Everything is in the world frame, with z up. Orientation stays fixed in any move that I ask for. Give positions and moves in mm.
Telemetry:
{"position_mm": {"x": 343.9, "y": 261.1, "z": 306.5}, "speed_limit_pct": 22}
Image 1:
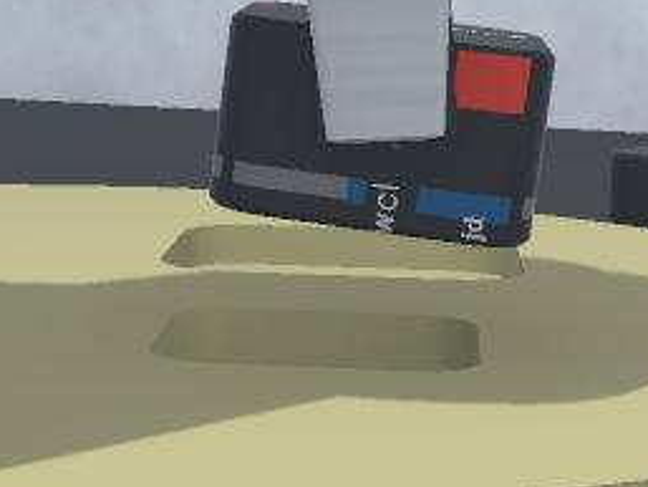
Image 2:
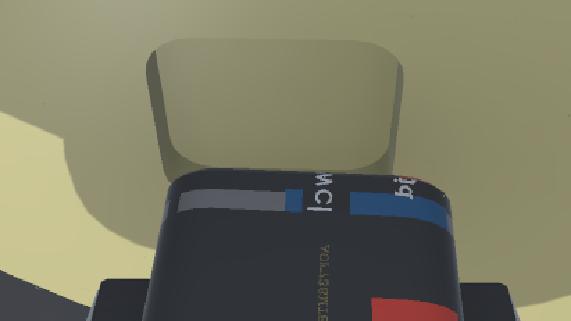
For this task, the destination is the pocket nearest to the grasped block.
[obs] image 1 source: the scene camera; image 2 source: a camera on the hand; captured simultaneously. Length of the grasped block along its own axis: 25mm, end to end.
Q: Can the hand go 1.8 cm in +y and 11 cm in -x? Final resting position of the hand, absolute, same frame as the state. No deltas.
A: {"x": 233.9, "y": 279.1, "z": 306.5}
